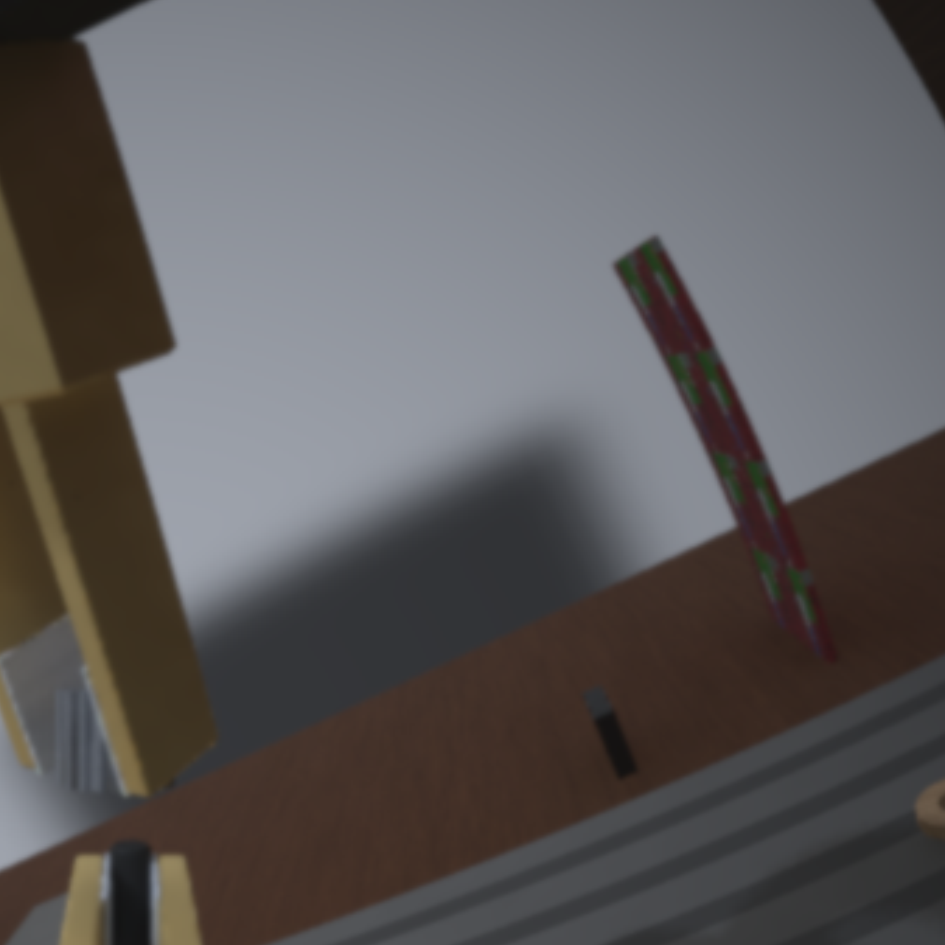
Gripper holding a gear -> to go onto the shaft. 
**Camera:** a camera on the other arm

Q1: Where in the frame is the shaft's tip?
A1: (130, 844)
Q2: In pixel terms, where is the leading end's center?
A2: (115, 783)
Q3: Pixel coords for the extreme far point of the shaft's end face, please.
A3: (130, 839)
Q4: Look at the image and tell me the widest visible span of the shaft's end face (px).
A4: 34
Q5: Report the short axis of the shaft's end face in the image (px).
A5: 10
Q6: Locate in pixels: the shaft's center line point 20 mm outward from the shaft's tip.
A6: (130, 740)
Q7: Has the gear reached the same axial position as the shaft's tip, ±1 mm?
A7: no
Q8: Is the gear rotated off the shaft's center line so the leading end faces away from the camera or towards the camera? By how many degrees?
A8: 5° towards
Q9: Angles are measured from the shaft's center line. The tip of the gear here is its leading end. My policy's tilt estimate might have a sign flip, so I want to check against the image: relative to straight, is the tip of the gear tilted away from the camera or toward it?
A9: The tip is tilted toward the camera.
